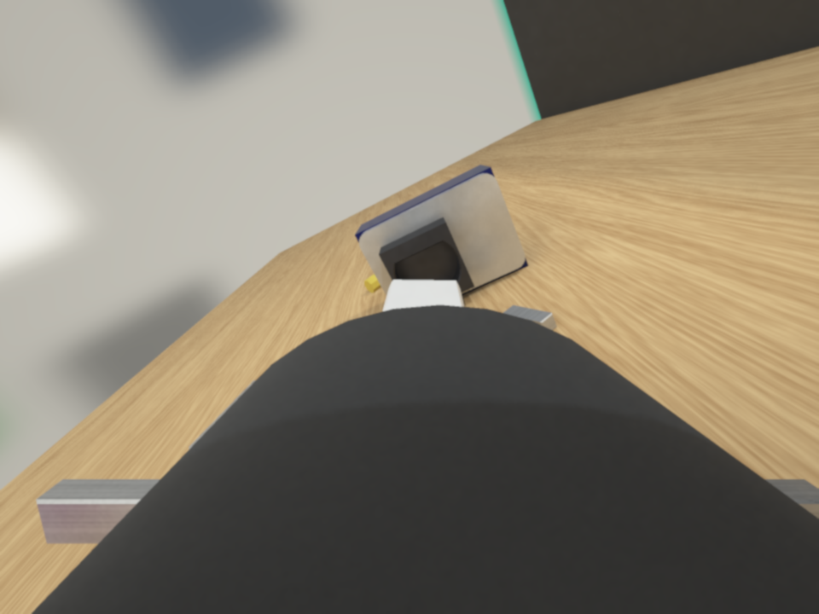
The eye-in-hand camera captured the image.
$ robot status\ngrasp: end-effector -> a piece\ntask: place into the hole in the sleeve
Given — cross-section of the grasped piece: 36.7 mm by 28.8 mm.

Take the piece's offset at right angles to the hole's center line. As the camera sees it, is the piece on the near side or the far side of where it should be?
the near side
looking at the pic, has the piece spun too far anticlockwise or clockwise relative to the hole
clockwise
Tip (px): x=424, y=300
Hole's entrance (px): x=427, y=271
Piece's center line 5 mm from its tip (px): x=424, y=304
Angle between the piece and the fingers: 10°
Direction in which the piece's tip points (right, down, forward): [0.04, -0.38, 0.92]
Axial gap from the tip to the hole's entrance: 56.5 mm
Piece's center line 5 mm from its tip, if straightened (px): x=424, y=304
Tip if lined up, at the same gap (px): x=432, y=305
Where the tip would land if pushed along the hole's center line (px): x=420, y=267
